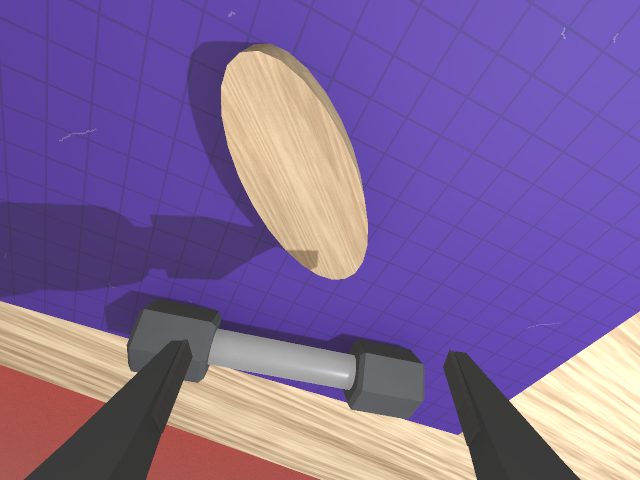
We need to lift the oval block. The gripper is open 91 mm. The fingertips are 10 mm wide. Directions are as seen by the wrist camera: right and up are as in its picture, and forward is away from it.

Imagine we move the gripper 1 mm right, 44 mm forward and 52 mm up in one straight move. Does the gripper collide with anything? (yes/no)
no
